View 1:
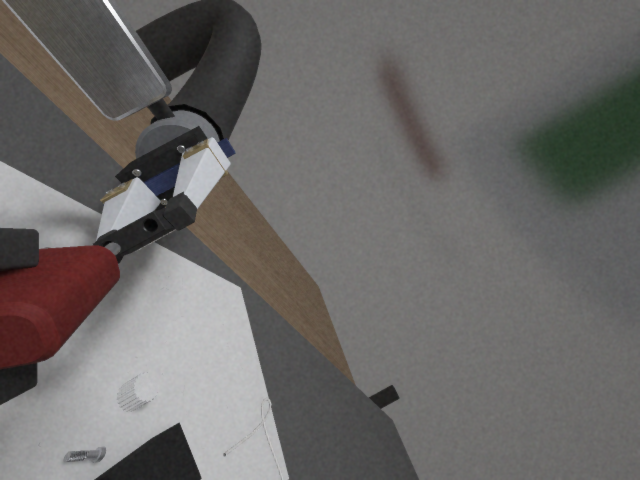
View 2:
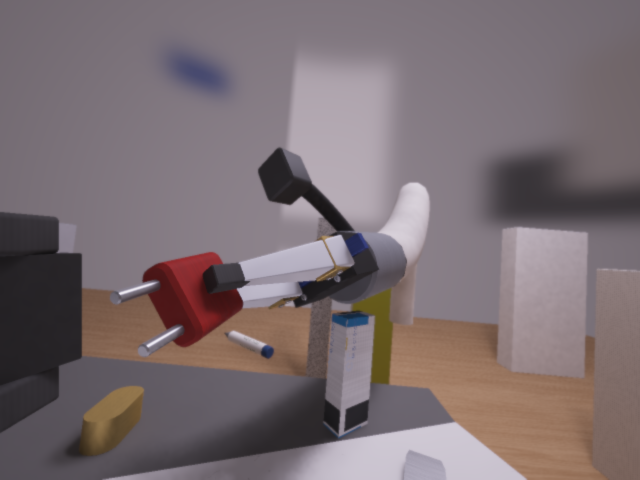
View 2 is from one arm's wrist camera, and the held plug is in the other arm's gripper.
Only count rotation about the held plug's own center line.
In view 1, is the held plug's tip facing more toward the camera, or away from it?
Away
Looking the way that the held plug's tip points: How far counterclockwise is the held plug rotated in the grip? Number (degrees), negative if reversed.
+5
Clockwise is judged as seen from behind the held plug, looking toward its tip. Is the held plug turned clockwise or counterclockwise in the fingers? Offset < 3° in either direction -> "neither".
Counterclockwise
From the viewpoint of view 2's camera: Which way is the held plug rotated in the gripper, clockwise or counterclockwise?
Clockwise
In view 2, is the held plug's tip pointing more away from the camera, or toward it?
Toward
